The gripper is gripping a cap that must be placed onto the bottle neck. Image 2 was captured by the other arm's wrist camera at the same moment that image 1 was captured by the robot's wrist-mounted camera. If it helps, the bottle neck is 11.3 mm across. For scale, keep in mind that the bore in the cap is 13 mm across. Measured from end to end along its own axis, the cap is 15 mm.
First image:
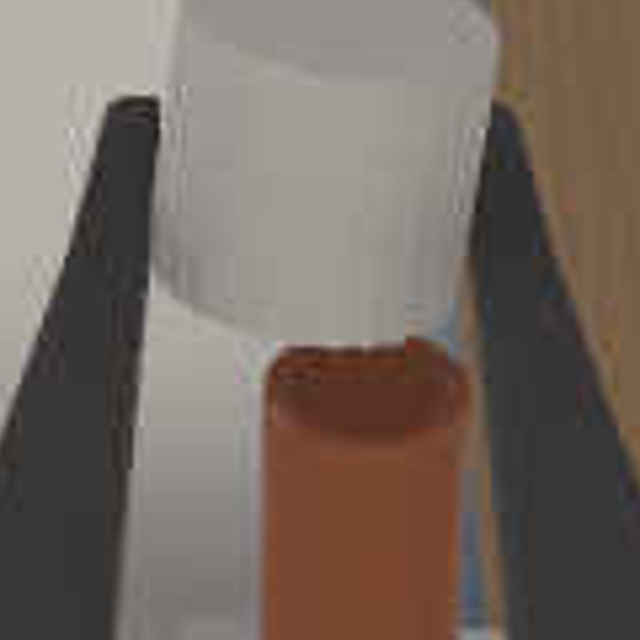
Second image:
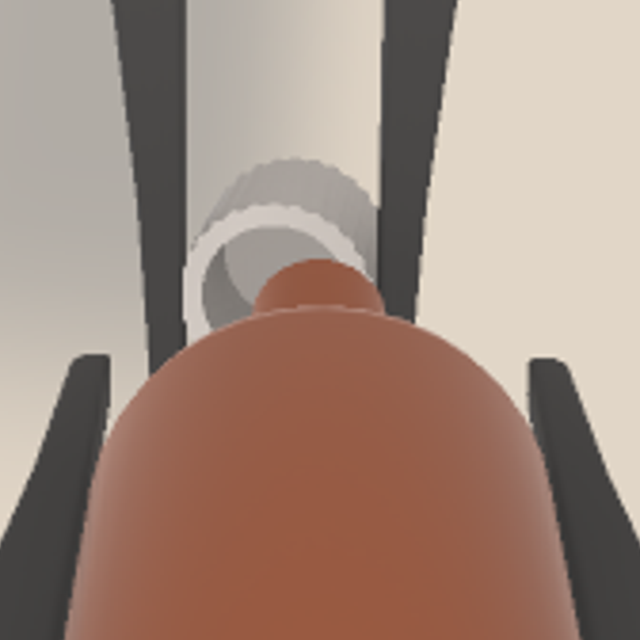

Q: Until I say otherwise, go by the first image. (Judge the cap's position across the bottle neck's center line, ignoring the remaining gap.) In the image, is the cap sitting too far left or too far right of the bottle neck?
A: Left
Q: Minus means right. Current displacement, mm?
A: 3.7 mm
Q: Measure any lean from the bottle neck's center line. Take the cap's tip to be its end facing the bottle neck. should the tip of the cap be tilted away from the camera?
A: yes
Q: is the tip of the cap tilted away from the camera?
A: no
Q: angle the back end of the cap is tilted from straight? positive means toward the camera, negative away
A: -7°
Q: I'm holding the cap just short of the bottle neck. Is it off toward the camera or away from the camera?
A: It's off away from the camera.
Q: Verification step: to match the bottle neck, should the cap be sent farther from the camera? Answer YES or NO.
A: NO
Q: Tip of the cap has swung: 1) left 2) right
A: 1
